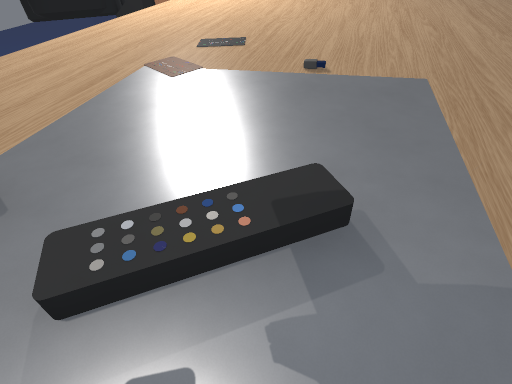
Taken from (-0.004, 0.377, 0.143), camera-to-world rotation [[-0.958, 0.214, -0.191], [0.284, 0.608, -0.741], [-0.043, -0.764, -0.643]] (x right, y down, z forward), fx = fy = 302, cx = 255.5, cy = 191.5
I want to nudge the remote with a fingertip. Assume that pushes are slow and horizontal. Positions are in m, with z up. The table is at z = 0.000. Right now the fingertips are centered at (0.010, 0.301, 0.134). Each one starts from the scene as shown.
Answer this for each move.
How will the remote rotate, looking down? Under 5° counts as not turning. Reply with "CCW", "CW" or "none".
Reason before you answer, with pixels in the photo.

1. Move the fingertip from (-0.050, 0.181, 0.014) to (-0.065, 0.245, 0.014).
Center of mass: (208, 228)
Path: (248, 153) to (297, 201)
Looking along the push, its line passes 0.057 m left of the center of mass.
Pushing on the left turns it clockwise.
Answer: CW

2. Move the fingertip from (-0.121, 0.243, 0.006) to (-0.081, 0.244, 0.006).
Center of mass: (208, 228)
Path: (371, 189) to (319, 203)
The line of the push goes through the center of mass.
That leaves almost no lever to turn it.
Answer: none

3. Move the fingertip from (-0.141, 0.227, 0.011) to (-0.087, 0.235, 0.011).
Center of mass: (208, 228)
Path: (384, 165) to (321, 188)
Looking along the push, its line passes 0.002 m left of the center of mass.
That leaves almost no lever to turn it.
Answer: none

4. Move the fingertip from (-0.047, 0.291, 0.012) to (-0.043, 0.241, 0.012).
Center of mass: (208, 228)
Path: (298, 266) to (263, 206)
Looking along the push, its line passes 0.037 m right of the center of mass.
Pushing on the right turns it counterclockwise.
Answer: CCW

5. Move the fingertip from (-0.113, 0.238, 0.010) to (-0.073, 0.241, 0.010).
Center of mass: (208, 228)
Path: (358, 182) to (306, 198)
The line of the push goes through the center of mass.
That leaves almost no lever to turn it.
Answer: none

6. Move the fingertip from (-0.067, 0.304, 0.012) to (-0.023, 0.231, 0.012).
Center of mass: (208, 228)
Path: (347, 277) to (229, 204)
Looking along the push, its line passes 0.022 m right of the center of mass.
Pushing on the right turns it counterclockwise.
Answer: CCW

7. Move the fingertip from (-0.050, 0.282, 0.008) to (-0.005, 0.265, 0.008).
Center of mass: (208, 228)
Path: (298, 258) to (212, 255)
Looking along the push, its line passes 0.019 m left of the center of mass.
The fingertip meets that side 65° from head-on, so it slides along it, and the force ends up near the center of mass.
Answer: none

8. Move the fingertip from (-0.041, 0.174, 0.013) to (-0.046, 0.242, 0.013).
Center of mass: (208, 228)
Path: (235, 152) to (268, 206)
Looking along the push, its line passes 0.040 m left of the center of mass.
Pushing on the left turns it clockwise.
Answer: CW
